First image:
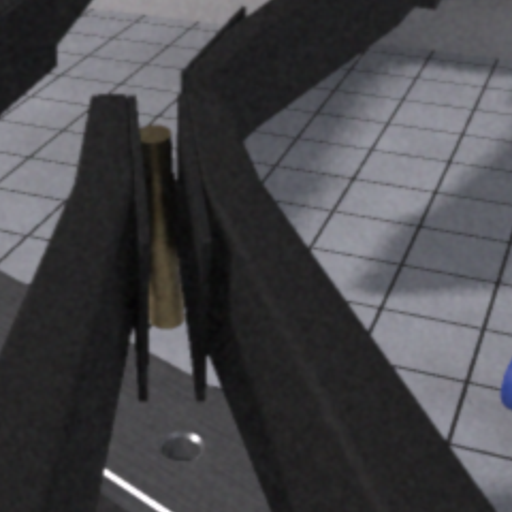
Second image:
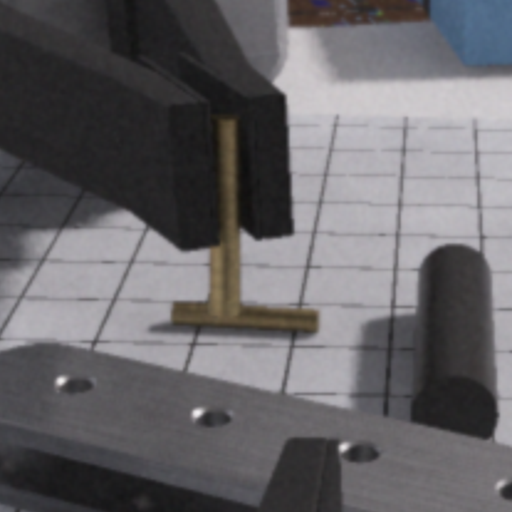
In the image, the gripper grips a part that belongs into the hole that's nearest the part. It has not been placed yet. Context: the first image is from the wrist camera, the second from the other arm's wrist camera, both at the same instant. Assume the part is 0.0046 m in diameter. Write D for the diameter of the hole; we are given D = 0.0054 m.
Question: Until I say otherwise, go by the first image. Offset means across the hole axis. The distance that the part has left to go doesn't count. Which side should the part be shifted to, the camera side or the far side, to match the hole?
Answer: The camera side, 2.4 mm.
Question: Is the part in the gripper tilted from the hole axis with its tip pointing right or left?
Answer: Right
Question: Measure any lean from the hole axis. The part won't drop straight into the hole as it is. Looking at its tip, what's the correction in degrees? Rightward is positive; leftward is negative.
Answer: -4°
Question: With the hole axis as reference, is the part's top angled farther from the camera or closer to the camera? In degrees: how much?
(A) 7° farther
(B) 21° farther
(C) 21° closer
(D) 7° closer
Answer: D
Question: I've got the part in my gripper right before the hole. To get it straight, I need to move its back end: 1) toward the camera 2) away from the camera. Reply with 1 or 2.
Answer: 2
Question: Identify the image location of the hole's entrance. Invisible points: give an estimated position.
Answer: (181, 446)
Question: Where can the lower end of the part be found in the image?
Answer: (167, 319)
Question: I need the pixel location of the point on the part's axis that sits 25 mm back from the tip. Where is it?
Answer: (154, 154)
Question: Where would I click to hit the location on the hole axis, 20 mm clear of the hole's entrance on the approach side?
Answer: (183, 316)
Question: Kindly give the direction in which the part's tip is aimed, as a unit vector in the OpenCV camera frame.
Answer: [0.09, 0.90, 0.43]
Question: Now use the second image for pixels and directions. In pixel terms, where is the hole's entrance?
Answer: (212, 416)
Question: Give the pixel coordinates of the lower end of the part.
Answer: (225, 311)
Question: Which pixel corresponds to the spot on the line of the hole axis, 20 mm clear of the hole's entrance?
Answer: (206, 295)
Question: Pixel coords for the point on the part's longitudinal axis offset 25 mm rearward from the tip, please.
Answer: (225, 138)
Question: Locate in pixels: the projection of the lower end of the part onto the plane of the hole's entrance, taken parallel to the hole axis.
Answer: (230, 421)
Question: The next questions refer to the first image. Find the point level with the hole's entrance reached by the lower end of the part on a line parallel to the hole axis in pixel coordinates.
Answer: (165, 435)
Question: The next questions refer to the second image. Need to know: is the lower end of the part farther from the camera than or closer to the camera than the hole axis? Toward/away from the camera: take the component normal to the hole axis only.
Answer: Closer
